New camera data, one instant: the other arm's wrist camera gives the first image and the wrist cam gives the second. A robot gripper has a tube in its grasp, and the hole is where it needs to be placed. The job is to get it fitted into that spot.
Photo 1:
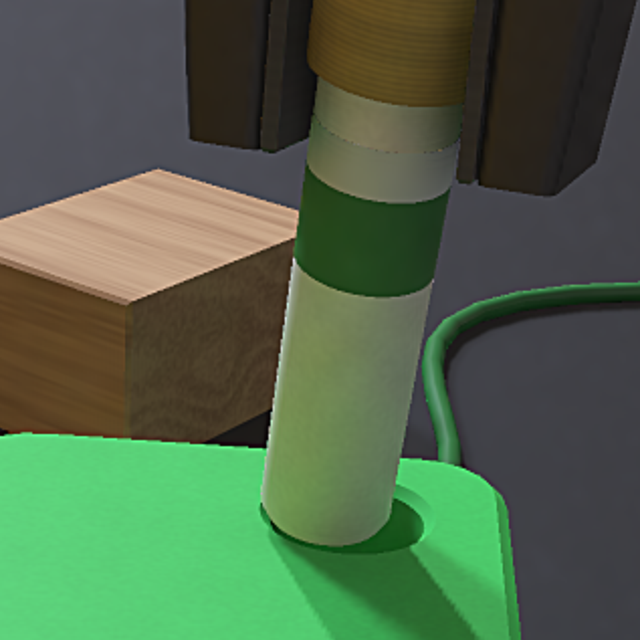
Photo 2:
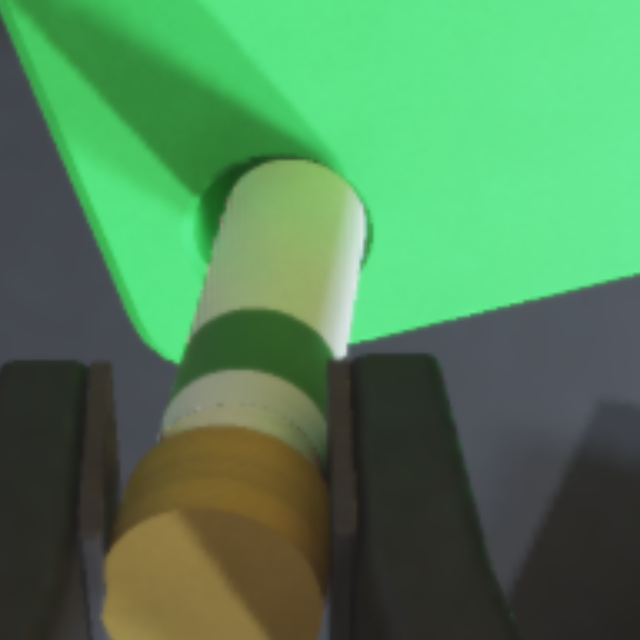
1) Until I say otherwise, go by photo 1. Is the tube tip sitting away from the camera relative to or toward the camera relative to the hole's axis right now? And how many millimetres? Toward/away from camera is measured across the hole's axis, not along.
Toward, 1.9 mm

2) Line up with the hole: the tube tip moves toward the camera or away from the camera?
Away

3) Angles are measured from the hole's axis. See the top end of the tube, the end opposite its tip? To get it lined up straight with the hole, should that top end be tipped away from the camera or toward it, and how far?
Away from the camera, 8 degrees.

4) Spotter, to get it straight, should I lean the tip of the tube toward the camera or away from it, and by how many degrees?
Toward the camera, 8°

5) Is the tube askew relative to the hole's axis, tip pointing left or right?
Left

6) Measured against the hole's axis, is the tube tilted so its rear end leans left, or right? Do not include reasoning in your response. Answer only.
Right

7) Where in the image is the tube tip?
(324, 510)

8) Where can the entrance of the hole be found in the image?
(347, 512)

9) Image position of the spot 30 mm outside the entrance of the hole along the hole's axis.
(371, 194)

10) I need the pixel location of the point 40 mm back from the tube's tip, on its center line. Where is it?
(391, 96)

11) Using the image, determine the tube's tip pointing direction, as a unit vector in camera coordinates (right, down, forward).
[-0.17, 0.81, 0.57]

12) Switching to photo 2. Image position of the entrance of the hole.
(277, 235)

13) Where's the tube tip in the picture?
(295, 217)

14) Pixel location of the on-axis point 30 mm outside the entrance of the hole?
(279, 472)

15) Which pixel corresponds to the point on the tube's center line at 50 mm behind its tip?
(213, 586)

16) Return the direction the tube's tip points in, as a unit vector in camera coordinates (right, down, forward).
[0.11, -0.43, 0.89]

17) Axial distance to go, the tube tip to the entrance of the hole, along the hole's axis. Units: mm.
1.0 mm

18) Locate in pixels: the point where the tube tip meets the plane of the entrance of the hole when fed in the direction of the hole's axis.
(295, 211)

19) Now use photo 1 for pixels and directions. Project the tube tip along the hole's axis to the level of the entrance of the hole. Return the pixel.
(323, 520)
